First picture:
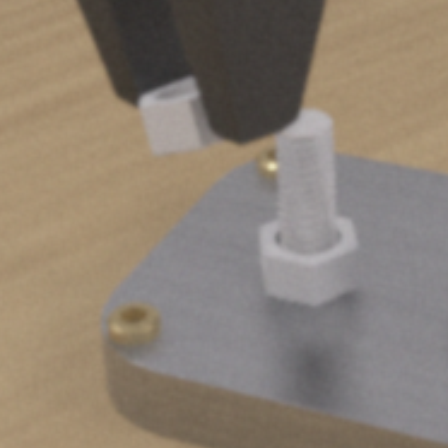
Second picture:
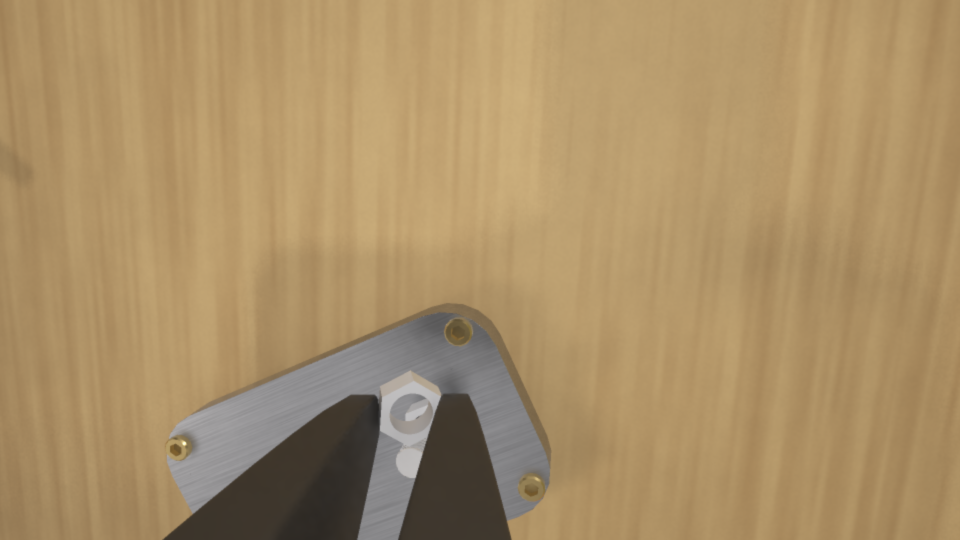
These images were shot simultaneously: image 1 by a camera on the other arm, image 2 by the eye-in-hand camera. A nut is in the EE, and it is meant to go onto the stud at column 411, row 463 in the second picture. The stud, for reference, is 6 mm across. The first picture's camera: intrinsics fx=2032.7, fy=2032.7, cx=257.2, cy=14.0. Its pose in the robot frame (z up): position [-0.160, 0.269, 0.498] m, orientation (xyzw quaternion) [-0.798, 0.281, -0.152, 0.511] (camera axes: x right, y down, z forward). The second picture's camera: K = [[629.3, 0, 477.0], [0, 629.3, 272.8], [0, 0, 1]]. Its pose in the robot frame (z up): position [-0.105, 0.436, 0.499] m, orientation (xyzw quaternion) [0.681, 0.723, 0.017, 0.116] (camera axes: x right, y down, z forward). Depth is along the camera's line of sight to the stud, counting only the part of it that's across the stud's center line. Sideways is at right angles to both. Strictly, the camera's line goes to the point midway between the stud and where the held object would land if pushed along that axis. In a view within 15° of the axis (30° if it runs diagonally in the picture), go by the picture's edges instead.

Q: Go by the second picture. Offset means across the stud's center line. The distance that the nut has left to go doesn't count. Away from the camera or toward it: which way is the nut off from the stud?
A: toward
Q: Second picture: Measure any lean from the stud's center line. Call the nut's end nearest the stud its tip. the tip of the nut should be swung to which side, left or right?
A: right
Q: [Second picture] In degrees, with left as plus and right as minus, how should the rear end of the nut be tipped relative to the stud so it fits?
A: +18.4°
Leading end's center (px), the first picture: (202,138)
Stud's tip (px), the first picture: (303,122)
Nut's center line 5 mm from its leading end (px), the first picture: (188,89)
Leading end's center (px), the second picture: (407,401)
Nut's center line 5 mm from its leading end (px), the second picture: (411,413)
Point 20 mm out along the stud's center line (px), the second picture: (377,529)
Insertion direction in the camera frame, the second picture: [0.14, -0.18, 0.97]
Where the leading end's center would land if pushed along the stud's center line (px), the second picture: (412,395)
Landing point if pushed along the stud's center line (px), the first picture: (203,164)
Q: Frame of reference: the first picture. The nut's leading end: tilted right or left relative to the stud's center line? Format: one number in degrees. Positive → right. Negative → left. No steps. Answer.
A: 12.2
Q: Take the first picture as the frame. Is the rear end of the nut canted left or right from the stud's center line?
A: Left
